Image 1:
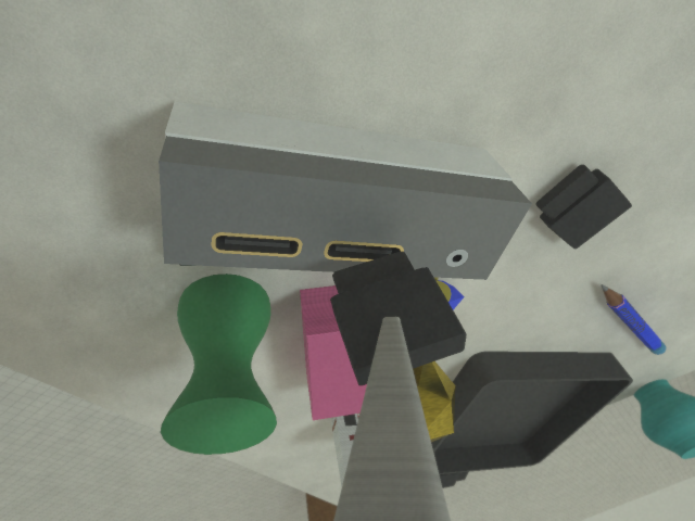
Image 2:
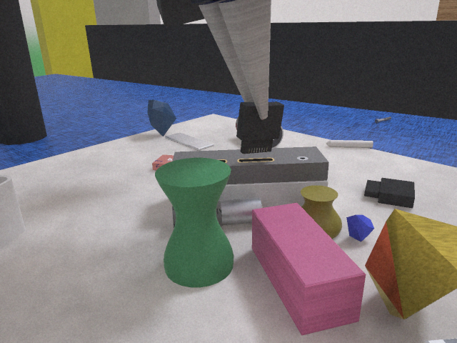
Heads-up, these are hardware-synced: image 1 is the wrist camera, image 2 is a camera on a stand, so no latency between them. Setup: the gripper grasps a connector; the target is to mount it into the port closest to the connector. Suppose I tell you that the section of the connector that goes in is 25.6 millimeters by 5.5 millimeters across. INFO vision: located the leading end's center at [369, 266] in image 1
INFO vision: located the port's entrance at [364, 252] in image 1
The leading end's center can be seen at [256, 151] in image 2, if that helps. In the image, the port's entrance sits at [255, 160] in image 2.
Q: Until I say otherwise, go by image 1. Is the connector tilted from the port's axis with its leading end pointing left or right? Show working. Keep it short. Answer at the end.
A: Leading end at [369, 266]
30 mm back along its center line: [402, 339]
If it were straight, that would be at [392, 336]
The difference has a component of 8.9 px right
At about 3.52 px/mm, that's 8.9 / 3.52 = 2.5 mm
Its rear end leans asin(2.5 / 30) = 5° that way, so its leading end points left
Answer: left
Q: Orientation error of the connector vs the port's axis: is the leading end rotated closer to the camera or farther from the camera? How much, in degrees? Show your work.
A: If it were straight, the connector would be seen about 44° from end-on
It's seen about 50° from end-on
Its rear end leans 50 - 44 = 6° farther from the camera, so its leading end points closer to the camera
Answer: closer, 6°
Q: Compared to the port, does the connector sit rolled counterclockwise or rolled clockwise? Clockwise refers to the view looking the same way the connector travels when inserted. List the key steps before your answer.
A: Across its leading end, its midline runs from [332, 277] to [405, 254]
Matched to the port, that would run from [333, 267] to [402, 265]
So it's rolled about 22° counterclockwise
Answer: counterclockwise
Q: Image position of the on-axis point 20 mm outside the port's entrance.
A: [378, 293]
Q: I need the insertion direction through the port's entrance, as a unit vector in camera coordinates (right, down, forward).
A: [-0.18, -0.66, 0.73]
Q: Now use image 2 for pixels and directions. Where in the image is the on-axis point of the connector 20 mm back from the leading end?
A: [259, 126]
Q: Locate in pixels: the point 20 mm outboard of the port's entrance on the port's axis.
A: [256, 135]
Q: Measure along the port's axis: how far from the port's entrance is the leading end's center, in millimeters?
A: 7.1 mm
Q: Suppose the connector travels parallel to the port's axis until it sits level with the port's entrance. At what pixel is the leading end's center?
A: [255, 160]
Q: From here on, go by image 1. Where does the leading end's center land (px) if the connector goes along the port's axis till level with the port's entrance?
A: [364, 252]
